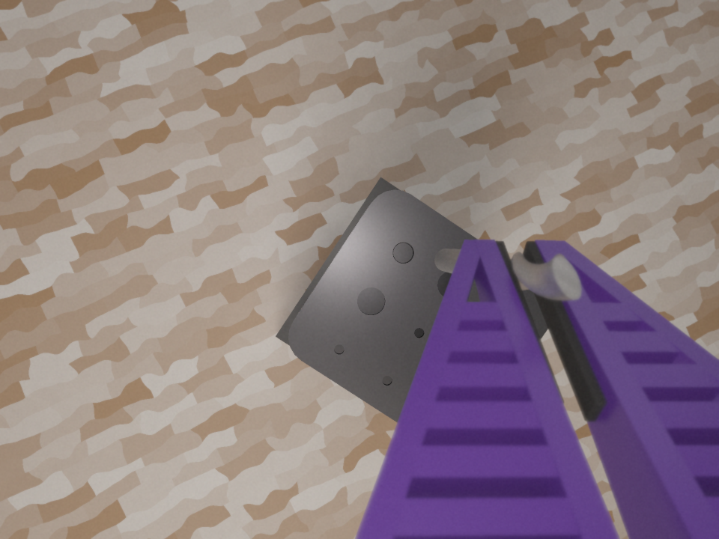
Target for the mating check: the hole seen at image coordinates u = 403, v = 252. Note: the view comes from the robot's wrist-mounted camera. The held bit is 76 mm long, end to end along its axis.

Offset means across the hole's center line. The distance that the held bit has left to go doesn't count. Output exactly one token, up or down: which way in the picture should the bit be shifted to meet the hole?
up
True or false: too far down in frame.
True
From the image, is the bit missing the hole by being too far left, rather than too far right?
No
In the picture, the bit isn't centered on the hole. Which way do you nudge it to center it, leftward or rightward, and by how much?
Leftward, 7 mm
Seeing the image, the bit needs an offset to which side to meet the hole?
The left
